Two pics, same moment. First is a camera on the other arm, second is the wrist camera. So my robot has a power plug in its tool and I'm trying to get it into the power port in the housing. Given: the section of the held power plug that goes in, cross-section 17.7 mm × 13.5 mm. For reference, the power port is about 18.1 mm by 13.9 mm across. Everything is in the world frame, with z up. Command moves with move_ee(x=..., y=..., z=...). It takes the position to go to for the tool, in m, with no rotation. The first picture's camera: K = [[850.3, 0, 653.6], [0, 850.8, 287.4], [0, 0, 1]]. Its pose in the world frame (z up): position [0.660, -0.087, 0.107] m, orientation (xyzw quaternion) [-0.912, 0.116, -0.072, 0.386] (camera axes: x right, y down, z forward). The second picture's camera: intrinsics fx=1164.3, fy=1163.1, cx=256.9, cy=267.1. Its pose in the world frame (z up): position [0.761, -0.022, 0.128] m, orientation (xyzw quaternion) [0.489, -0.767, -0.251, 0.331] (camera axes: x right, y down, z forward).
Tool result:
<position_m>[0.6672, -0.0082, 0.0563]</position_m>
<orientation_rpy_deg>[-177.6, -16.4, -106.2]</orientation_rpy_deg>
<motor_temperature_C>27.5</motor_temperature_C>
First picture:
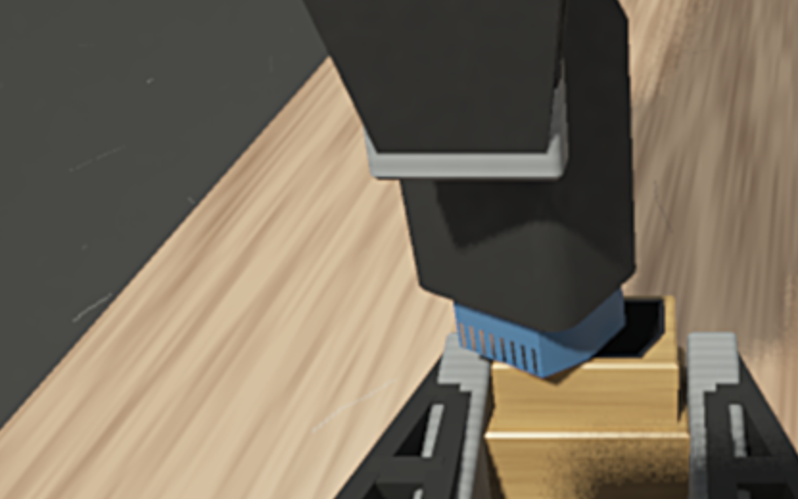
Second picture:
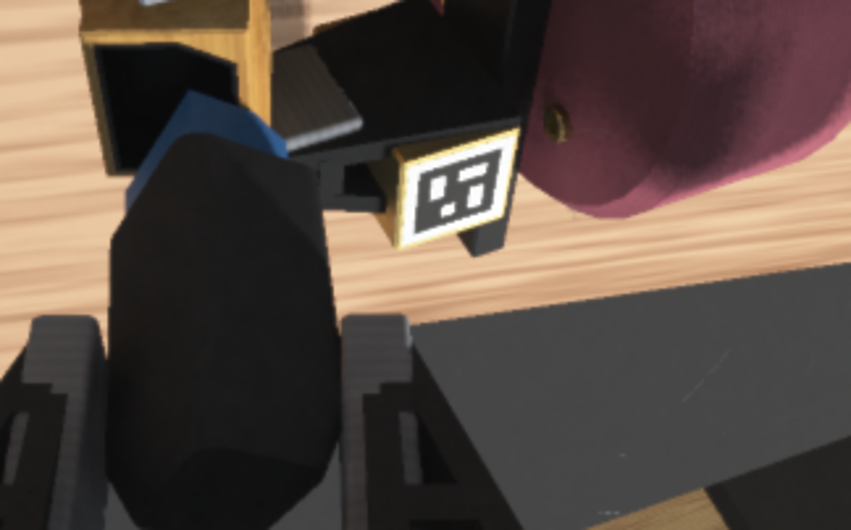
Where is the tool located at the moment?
[0.6672, -0.0082, 0.0563]
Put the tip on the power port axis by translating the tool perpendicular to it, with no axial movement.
move_ee(x=0.6745, y=-0.0065, z=0.0555)
